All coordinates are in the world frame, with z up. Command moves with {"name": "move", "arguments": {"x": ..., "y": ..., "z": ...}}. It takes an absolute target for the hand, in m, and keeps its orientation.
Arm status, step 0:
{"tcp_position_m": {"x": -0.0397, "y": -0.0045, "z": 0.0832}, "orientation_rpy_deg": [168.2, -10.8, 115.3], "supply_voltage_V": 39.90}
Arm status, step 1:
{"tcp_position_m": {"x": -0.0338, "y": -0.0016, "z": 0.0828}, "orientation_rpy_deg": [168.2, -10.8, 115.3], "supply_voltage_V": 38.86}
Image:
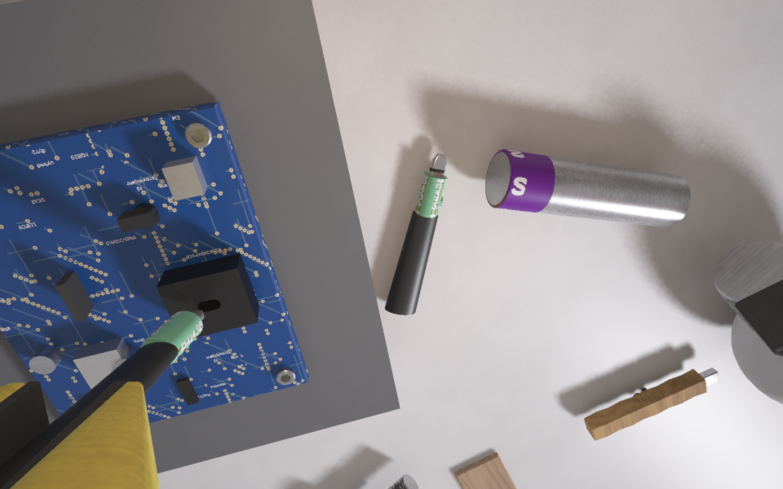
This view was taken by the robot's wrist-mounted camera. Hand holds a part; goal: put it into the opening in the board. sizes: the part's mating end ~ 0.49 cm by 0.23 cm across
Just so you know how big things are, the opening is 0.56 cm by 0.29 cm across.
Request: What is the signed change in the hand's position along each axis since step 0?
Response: {"x": 0.0059, "y": 0.0029, "z": -0.0004}
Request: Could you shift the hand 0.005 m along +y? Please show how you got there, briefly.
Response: Now at {"x": -0.0338, "y": -0.0016, "z": 0.0828}
Move by {"x": 0.0000, "y": 0.0050, "z": 0.0000}
x: -0.0338 + 0.0000 = -0.0338
y: -0.0016 + 0.0050 = 0.0034
z: 0.0828 + 0.0000 = 0.0828
Answer: {"name": "move", "arguments": {"x": -0.0338, "y": 0.0034, "z": 0.0828}}
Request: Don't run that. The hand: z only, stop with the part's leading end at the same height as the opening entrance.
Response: {"name": "move", "arguments": {"x": -0.0338, "y": -0.0016, "z": 0.0808}}
